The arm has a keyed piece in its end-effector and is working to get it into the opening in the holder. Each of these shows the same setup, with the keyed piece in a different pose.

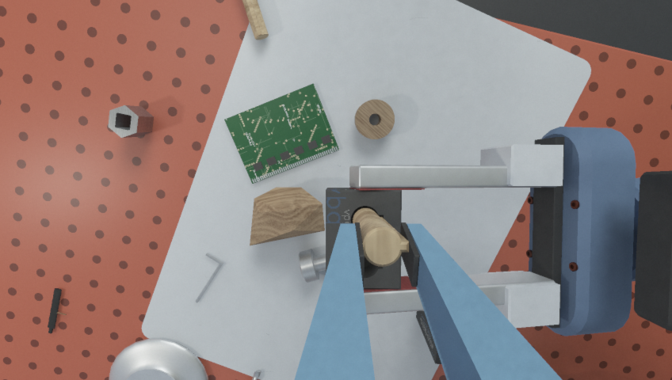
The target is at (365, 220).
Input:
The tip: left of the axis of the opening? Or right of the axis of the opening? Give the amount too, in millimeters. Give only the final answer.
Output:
0.0 mm
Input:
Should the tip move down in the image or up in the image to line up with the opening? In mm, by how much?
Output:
0.0 mm
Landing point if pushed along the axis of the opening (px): (365, 220)
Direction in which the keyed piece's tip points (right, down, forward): [0.00, -0.04, 1.00]

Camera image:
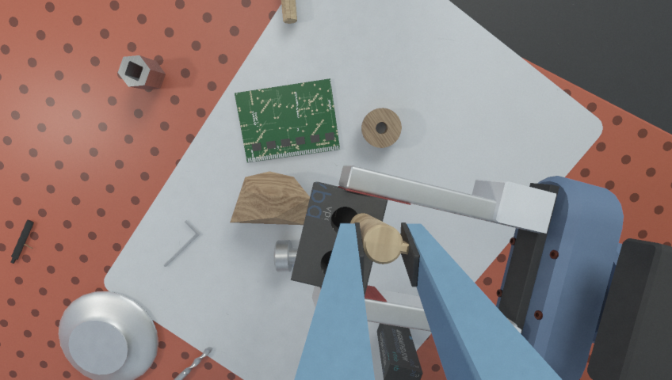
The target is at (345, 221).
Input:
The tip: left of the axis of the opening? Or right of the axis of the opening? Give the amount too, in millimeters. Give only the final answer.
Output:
8.7 mm right
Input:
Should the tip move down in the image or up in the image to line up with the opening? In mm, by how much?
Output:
2.4 mm up
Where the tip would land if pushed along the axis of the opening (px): (362, 225)
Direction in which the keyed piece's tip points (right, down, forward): [-0.02, 0.01, 1.00]

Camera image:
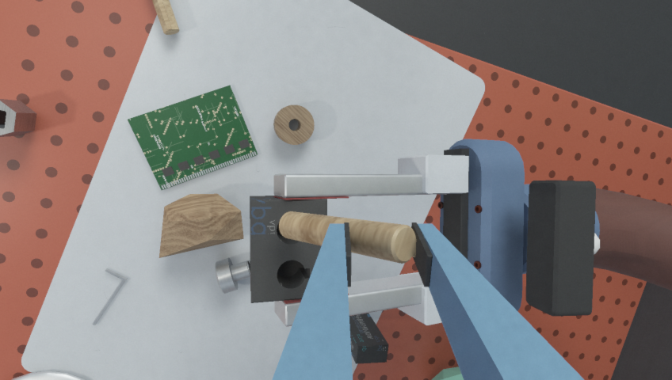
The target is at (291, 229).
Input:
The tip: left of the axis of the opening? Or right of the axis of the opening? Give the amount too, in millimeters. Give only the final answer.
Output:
2.0 mm left
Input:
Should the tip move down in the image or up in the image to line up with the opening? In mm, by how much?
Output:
4.0 mm down
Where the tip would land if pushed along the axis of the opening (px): (287, 221)
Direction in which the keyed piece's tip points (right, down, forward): [-0.65, -0.02, 0.76]

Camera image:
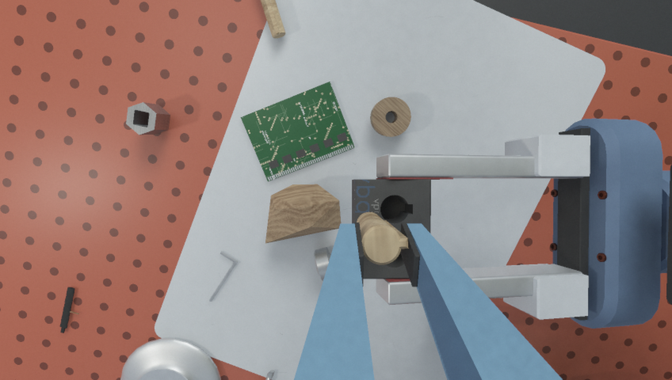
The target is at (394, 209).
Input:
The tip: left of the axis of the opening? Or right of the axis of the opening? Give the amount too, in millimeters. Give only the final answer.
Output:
13.0 mm left
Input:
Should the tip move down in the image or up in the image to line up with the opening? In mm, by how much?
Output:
7.5 mm up
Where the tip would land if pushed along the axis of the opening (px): (368, 224)
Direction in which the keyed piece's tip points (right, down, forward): [0.03, 0.00, 1.00]

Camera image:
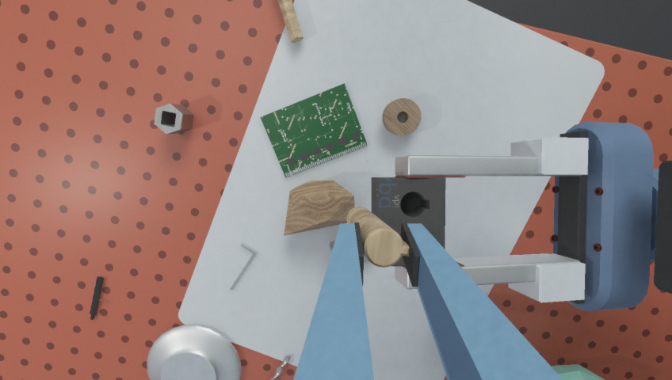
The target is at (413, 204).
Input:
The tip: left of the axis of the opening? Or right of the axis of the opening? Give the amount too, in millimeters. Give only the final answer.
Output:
32.0 mm left
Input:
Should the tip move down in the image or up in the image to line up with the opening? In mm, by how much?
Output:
5.3 mm up
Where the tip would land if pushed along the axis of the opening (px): (356, 213)
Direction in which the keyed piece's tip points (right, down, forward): [-0.05, -0.06, 1.00]

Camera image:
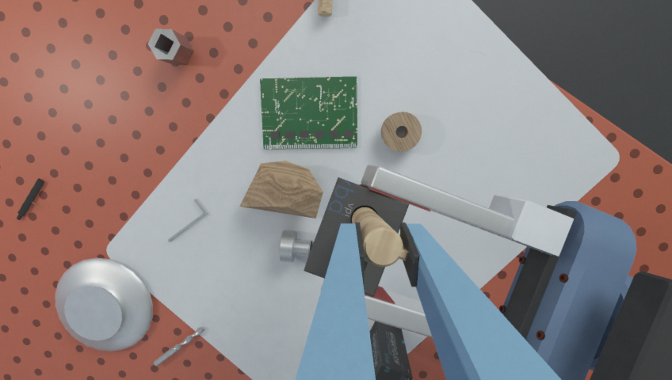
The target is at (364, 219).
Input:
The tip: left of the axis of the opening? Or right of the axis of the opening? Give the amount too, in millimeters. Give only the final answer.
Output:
0.3 mm left
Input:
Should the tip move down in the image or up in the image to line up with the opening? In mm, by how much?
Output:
0.1 mm down
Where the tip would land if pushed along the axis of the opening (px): (364, 219)
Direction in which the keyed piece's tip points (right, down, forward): [-0.01, -0.05, 1.00]
